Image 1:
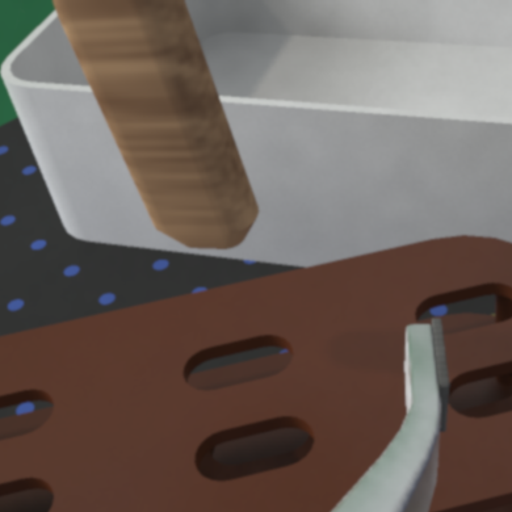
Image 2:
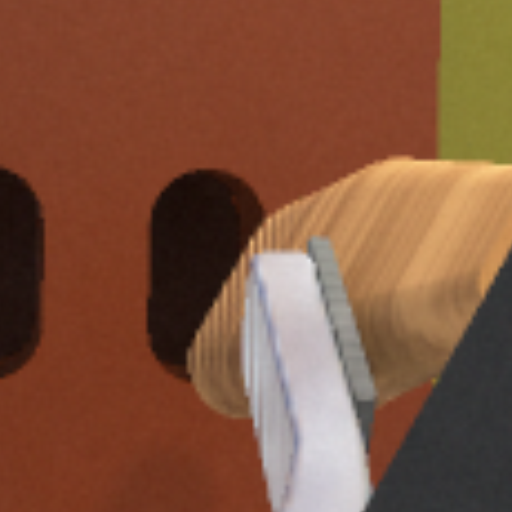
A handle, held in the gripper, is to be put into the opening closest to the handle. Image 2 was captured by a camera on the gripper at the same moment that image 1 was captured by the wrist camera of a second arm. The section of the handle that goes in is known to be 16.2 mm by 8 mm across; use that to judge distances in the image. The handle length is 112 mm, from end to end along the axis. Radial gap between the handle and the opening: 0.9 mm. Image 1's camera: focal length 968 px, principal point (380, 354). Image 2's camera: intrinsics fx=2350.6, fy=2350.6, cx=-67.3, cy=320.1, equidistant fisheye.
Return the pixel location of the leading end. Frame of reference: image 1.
(214, 238)

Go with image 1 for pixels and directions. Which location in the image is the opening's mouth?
(238, 361)

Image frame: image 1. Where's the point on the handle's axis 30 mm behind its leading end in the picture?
(137, 49)

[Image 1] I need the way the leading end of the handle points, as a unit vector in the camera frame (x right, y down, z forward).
[0.20, 0.69, 0.69]

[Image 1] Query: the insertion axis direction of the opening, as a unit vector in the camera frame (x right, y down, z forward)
[0.09, 0.69, 0.72]

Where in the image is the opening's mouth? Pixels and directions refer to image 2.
(207, 277)

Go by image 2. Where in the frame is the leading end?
(265, 314)

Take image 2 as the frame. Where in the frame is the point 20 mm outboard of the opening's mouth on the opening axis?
(232, 290)

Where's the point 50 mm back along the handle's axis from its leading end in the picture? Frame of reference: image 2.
(422, 276)

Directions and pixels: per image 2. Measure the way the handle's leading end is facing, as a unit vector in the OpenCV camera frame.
[-0.02, 0.04, 1.00]

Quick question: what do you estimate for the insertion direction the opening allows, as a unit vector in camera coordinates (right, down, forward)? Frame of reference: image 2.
[0.02, -0.06, 1.00]

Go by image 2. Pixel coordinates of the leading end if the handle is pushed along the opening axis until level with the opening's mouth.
(231, 296)

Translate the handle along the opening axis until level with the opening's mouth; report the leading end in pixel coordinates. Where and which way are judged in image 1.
(245, 351)

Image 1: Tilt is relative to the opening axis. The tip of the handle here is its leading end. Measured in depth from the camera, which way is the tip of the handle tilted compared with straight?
Toward the camera

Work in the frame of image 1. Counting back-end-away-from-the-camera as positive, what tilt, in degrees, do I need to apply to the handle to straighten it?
-3 degrees

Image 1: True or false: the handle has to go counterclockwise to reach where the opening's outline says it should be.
True.

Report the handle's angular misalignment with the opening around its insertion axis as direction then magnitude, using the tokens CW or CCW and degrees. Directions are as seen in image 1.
CW 30

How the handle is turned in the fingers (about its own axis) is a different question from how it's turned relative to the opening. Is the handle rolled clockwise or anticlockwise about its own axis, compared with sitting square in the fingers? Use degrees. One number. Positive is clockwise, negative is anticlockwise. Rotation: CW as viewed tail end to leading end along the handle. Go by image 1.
+30

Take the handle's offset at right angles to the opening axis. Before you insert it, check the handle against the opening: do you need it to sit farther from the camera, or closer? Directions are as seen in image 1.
Closer

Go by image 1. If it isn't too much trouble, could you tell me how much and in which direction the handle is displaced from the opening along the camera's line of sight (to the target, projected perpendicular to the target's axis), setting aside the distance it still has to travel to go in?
1.9 mm away from the camera

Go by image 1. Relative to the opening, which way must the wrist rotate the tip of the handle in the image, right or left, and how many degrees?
Left, 6 degrees

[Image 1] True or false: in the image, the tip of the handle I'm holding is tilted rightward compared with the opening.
True
